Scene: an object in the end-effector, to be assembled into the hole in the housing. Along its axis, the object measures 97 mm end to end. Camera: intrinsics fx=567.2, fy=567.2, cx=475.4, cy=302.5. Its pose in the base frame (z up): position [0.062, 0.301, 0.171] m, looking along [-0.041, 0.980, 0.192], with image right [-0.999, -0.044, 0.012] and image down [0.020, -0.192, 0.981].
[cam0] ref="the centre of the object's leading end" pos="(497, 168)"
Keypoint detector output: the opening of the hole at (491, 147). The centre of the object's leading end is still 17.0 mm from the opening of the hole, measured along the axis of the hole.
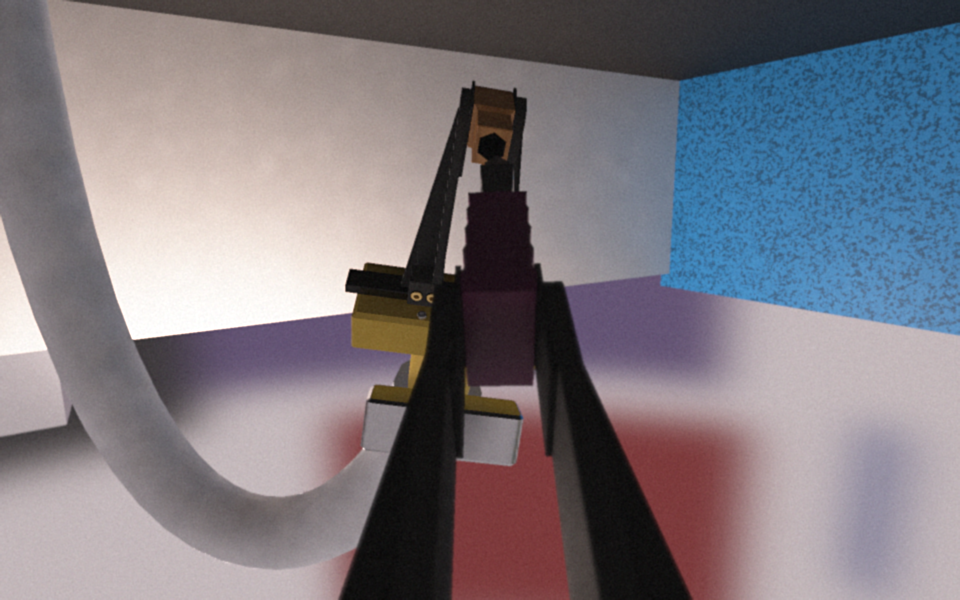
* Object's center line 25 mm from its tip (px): (497, 198)
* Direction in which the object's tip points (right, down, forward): [0.03, -0.56, 0.83]
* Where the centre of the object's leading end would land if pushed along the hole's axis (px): (495, 150)
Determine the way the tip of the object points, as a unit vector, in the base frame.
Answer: [-0.07, 0.92, -0.39]
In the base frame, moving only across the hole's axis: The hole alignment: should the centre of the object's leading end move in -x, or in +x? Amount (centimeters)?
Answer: 0.2 cm +x
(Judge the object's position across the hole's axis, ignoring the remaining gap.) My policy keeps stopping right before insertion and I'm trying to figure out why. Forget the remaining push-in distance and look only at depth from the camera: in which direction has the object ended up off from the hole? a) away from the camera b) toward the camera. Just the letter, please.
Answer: a
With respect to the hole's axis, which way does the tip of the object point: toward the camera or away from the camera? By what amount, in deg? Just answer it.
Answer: 2.4° away
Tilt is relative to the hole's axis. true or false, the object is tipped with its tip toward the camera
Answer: false
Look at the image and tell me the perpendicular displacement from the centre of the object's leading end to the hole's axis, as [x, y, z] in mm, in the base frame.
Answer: [1.5, -0.4, -1.0]
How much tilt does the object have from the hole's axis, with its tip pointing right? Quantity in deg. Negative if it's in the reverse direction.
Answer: 1.1
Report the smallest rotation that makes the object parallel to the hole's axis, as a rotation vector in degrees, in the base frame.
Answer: [-2, -1, -1]
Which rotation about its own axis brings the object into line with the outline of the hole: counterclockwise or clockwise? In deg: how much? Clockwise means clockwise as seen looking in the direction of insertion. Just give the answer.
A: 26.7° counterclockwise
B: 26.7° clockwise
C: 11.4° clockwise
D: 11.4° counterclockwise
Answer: C
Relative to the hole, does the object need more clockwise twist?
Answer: Yes.
